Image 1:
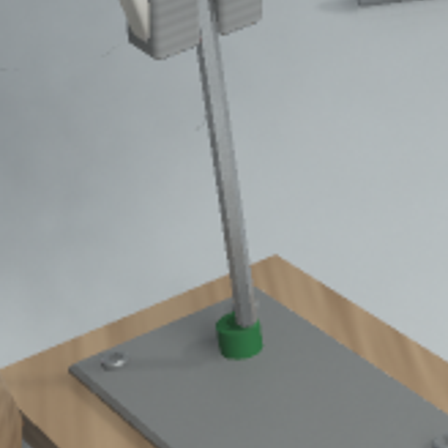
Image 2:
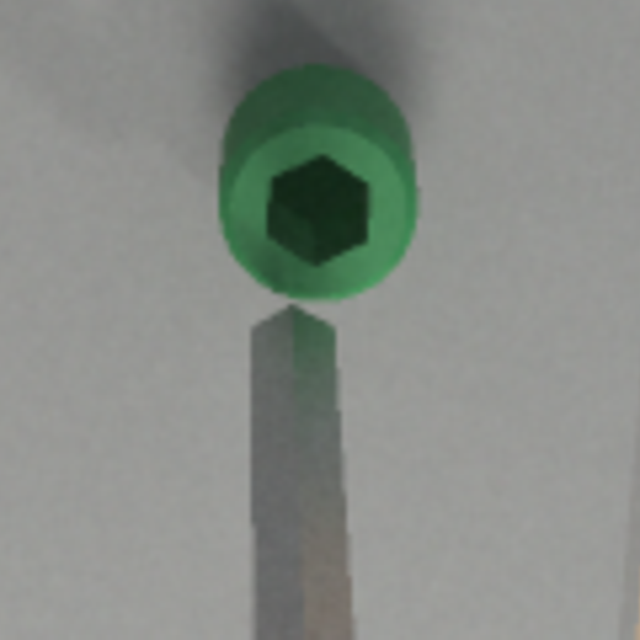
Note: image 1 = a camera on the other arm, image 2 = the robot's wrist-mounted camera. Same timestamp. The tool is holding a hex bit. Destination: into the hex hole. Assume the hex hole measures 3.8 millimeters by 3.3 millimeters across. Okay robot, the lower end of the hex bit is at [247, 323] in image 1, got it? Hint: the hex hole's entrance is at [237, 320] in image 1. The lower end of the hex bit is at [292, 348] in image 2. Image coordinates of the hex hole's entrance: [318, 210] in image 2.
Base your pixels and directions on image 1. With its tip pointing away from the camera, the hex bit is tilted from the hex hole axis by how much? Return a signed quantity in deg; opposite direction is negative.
-1
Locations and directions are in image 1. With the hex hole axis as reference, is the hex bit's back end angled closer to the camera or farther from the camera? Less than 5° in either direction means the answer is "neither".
neither
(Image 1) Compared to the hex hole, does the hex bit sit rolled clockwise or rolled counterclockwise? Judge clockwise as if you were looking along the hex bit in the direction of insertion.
counterclockwise
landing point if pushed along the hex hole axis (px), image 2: [292, 328]
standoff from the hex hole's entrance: 2 mm
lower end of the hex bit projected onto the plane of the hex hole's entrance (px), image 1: [248, 332]
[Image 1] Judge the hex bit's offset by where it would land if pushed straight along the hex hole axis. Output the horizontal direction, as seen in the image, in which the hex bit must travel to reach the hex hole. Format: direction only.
left
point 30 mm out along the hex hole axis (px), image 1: [210, 136]
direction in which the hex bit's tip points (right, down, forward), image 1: [0.10, 0.88, 0.45]
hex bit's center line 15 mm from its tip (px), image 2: [300, 557]
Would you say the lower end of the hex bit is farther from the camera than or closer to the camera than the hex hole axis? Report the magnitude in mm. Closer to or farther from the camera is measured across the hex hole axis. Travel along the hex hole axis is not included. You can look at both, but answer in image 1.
closer, 4 mm
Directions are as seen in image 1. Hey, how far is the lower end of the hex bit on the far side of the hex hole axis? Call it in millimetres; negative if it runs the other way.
-4
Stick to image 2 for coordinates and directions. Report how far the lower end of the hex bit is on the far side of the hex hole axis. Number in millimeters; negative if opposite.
4
